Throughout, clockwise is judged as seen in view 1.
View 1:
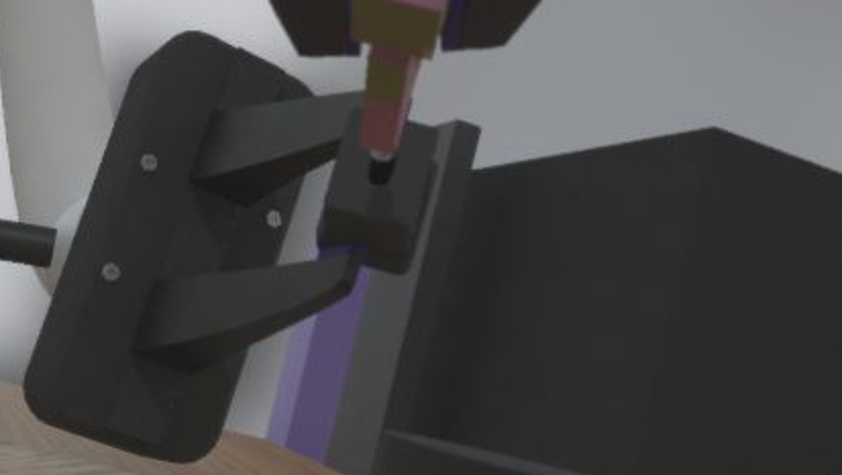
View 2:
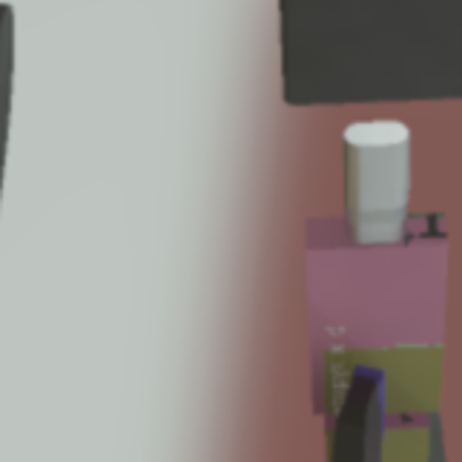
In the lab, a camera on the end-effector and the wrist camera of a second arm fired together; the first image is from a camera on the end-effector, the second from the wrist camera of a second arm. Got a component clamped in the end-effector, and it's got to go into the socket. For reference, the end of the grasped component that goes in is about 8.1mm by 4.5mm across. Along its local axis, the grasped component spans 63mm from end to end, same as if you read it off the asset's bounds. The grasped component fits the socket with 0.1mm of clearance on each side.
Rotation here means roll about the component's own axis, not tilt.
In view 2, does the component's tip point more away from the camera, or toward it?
toward

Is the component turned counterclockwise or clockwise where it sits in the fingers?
clockwise

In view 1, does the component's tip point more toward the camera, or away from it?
away

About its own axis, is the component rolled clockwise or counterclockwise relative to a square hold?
clockwise
